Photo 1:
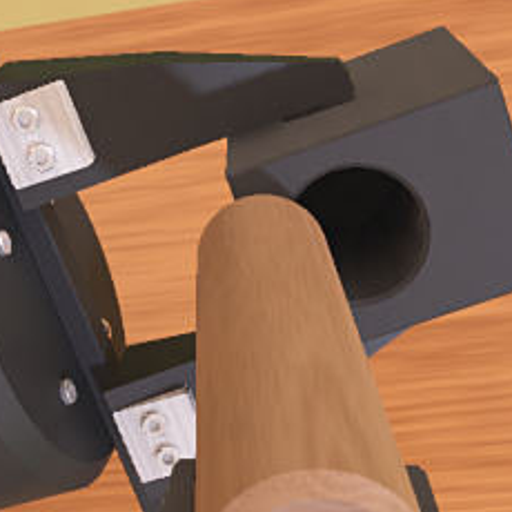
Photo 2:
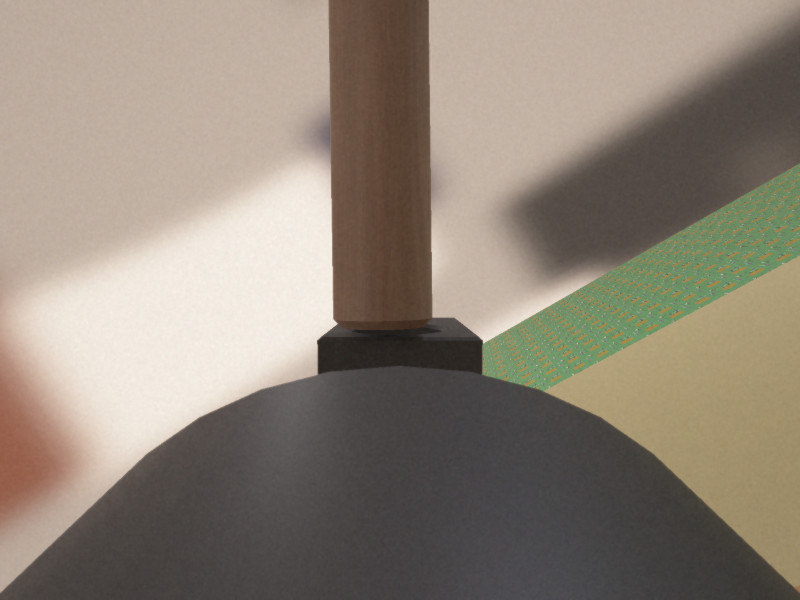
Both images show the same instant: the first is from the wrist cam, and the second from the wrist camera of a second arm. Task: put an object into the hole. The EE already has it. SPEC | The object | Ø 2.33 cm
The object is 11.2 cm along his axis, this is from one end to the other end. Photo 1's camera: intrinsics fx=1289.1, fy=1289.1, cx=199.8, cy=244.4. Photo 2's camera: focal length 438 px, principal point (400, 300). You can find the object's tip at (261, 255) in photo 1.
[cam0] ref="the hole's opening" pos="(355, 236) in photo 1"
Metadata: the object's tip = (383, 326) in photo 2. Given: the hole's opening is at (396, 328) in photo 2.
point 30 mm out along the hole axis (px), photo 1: (370, 292)
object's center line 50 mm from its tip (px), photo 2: (380, 113)
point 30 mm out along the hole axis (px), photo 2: (396, 217)
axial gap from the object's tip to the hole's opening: 0.0024 m
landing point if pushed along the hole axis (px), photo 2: (383, 336)
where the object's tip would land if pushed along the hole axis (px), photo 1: (261, 251)
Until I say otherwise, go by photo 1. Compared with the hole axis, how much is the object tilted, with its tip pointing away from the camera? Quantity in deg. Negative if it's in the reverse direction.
1
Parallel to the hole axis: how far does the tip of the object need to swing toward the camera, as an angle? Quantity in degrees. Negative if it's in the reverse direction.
1
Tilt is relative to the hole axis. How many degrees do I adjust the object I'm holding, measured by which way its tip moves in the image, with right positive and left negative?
2°
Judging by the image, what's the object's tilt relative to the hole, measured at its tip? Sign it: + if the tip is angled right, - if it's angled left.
-2°
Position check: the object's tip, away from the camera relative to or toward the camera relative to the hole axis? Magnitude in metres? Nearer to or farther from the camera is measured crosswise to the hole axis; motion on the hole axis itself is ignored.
away, 0.0002 m
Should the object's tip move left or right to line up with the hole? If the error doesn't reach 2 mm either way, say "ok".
right
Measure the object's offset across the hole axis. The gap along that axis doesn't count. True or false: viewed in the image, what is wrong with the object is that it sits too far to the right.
False
